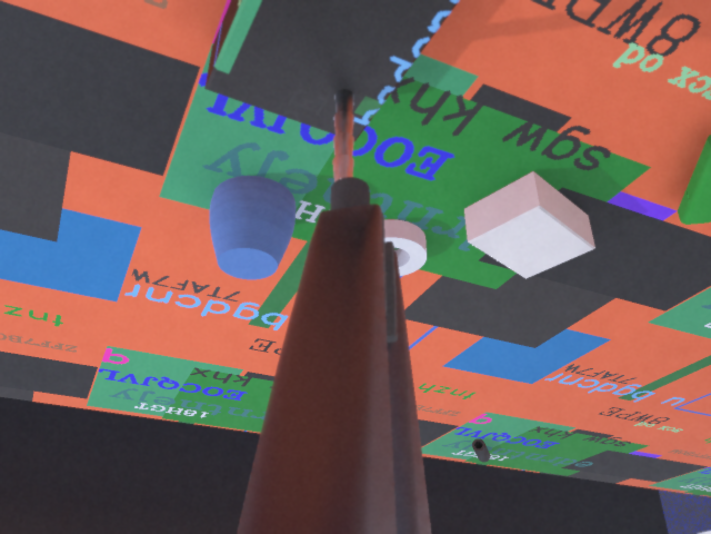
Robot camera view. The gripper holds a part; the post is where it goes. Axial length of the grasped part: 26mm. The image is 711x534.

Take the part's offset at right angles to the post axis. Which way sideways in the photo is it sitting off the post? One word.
right

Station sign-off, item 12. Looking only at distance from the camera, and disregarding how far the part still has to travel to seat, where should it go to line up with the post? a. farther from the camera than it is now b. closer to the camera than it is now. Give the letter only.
a
